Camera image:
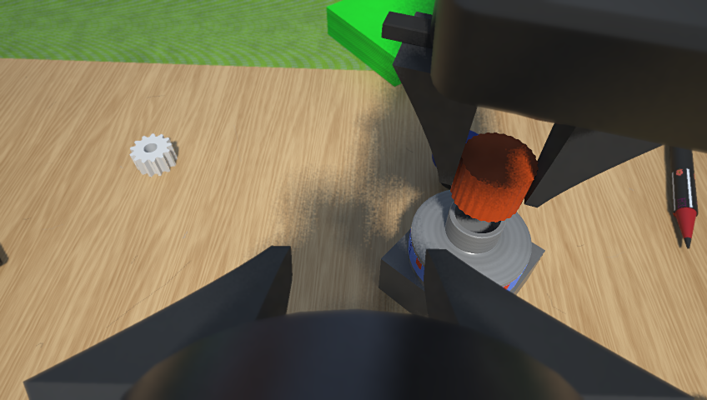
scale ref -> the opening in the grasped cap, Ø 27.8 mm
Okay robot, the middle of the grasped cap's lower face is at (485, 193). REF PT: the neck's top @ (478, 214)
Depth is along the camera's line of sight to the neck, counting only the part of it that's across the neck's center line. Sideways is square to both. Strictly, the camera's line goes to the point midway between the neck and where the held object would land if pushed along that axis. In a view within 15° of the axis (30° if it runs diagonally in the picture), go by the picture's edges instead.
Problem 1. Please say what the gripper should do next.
It's lined up and straight, so push it straight on.
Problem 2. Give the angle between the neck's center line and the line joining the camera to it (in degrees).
39
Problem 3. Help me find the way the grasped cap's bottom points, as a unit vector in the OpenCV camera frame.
[-0.03, 0.61, 0.80]
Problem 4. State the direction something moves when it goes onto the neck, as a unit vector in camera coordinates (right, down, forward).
[0.00, 0.61, 0.79]
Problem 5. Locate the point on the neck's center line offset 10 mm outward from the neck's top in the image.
(482, 201)
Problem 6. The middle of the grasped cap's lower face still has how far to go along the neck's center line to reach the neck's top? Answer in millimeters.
15.9 mm
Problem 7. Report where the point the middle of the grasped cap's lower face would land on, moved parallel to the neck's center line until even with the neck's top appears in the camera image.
(478, 214)
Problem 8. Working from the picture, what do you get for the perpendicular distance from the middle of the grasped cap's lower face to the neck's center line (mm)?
0.0
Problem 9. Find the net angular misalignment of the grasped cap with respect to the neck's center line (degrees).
2
